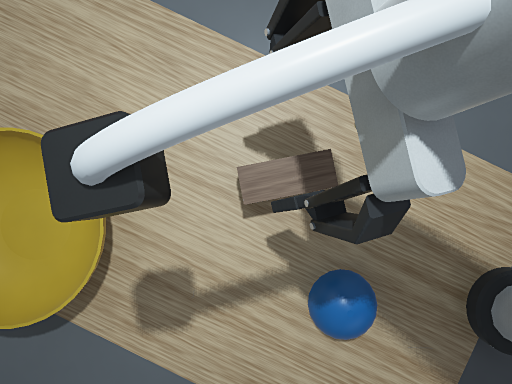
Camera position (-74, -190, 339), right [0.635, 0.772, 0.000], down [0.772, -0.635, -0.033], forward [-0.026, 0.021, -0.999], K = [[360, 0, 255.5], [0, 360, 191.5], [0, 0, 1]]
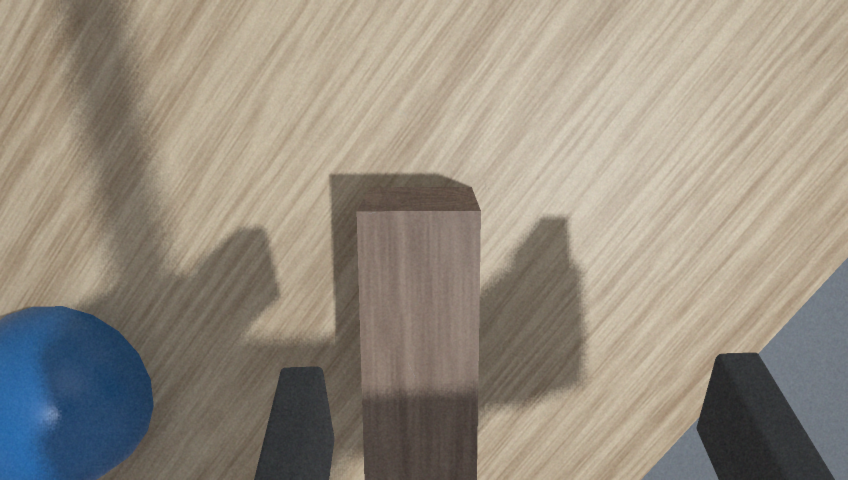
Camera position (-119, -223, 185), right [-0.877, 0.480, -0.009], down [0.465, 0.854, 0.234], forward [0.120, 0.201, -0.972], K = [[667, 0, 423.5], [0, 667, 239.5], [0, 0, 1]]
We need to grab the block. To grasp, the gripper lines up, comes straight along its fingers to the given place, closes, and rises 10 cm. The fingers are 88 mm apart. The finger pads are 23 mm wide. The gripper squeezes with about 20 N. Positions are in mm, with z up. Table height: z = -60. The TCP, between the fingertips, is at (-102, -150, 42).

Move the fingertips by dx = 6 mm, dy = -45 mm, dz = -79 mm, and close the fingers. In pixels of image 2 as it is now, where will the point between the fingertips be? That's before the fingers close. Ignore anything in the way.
(410, 189)

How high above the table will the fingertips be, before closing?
23 mm

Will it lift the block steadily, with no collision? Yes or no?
Yes
